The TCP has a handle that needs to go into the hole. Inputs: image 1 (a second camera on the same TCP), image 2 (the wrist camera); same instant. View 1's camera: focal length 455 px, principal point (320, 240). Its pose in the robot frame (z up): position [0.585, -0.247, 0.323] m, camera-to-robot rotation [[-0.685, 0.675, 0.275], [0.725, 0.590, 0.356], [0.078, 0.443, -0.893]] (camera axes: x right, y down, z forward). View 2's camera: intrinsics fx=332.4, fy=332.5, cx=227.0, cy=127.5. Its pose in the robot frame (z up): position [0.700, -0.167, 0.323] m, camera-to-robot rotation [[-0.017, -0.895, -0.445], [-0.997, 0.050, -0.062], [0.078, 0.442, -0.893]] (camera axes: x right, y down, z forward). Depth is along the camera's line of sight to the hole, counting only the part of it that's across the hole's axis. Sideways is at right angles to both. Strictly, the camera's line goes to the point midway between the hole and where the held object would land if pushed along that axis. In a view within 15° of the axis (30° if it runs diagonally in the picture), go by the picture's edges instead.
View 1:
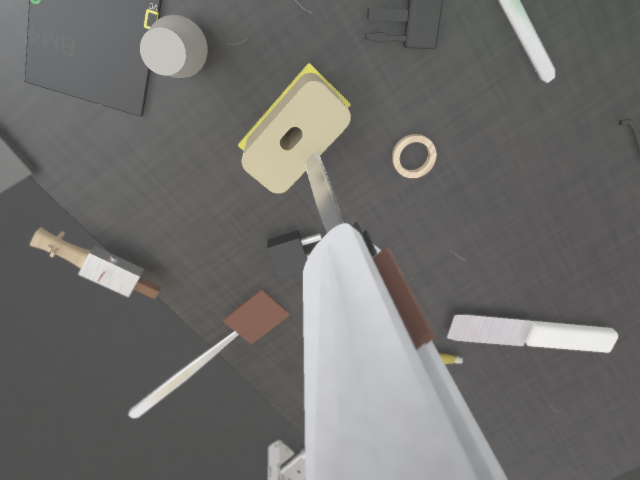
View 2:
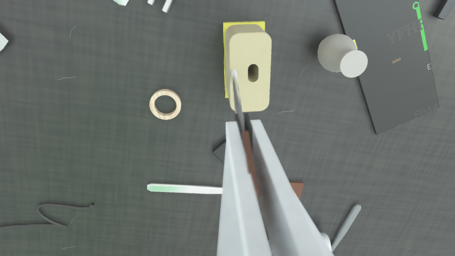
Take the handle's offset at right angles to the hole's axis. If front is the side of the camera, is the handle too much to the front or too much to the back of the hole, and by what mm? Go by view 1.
Too much to the back, 12 mm.
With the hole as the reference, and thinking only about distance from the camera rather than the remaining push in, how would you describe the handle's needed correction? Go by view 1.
Closer to the camera
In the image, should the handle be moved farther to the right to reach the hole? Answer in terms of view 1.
No
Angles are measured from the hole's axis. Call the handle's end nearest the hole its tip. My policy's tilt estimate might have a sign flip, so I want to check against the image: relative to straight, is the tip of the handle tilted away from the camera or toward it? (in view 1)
The tip is tilted toward the camera.
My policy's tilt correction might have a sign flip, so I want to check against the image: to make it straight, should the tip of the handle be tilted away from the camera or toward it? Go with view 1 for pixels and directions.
The tip should be tilted away from the camera.
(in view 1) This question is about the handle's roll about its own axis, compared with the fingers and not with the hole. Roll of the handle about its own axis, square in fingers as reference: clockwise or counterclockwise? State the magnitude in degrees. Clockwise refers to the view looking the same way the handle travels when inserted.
0°
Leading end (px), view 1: (311, 158)
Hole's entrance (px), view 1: (291, 138)
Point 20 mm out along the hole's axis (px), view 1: (292, 148)
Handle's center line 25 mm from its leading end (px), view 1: (316, 174)
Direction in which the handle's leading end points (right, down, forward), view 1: [-0.12, -0.47, 0.87]
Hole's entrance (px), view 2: (253, 73)
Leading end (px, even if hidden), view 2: (233, 74)
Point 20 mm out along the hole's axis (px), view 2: (257, 81)
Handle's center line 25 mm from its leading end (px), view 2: (235, 85)
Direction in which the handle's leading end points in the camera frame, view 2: [-0.03, -0.45, 0.89]
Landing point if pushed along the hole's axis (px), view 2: (233, 73)
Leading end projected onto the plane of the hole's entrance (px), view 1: (311, 157)
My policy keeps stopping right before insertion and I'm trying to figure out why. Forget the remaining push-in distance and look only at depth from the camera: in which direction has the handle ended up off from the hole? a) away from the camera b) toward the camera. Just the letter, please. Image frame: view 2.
b
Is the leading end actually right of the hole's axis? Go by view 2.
No
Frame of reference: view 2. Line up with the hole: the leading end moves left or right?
Right
